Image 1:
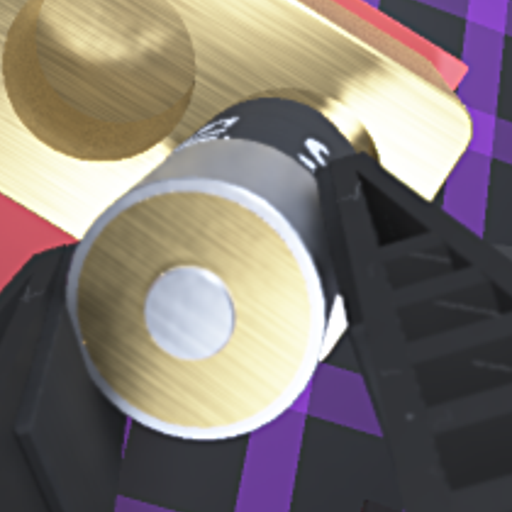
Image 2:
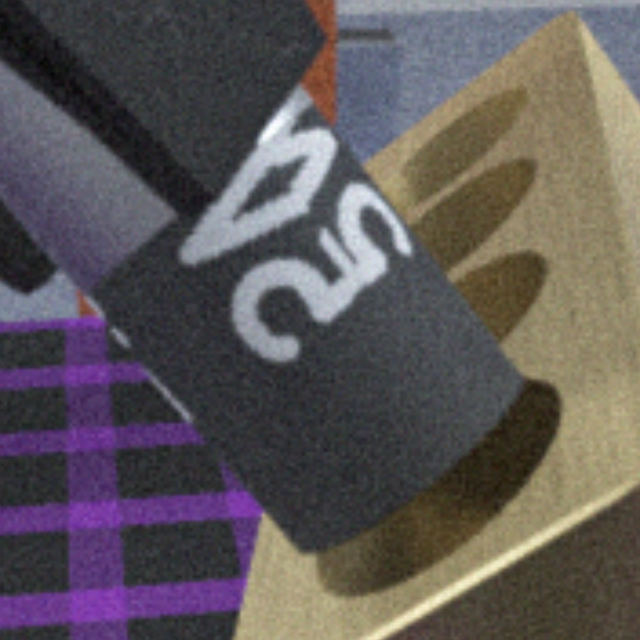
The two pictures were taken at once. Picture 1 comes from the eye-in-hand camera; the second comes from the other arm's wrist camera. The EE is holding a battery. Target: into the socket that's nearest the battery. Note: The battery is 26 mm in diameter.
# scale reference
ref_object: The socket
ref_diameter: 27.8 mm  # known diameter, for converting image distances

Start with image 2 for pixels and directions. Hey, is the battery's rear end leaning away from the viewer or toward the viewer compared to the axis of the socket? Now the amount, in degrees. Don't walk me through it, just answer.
10 degrees away
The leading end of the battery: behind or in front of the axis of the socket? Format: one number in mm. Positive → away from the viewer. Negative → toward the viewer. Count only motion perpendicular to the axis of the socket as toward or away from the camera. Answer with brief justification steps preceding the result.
Image 2: tip at (409, 465), socket at (433, 485)
Image 1: tip at (272, 187), socket at (287, 182)
Let g be the gap along the axis, d the offset away from image 2's camera, and s the offset to the right in image 2
s ≈ -0.5 mm
In image 2 it looks 2.8 mm out along the axis: 0.92 g + 0.39 d = 2.8
In image 1 it looks -2.1 mm across the axis (right is positive): -0.96 d + 0.27 s = -2.1
Solving: g = 2.2 mm, d = 2.0 mm
Final answer: 2.0
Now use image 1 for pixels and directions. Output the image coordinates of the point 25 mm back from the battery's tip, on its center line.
(239, 237)
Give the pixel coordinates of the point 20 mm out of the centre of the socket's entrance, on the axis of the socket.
(290, 231)
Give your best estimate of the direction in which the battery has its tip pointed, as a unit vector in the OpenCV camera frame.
[0.20, -0.06, 0.98]
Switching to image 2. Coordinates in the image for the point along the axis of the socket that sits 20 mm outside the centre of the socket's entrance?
(293, 322)
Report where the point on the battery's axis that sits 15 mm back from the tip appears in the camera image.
(306, 337)
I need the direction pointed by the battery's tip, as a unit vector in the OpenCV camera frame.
[0.63, 0.74, 0.23]
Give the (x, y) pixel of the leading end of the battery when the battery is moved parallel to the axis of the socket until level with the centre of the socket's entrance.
(424, 482)
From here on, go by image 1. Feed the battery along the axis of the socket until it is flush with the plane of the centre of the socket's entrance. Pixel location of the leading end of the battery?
(272, 183)
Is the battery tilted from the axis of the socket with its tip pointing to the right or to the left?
right
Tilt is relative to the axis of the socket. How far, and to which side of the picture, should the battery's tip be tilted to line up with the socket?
9° to the left
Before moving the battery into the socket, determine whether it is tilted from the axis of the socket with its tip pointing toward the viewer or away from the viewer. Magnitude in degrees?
4 degrees away
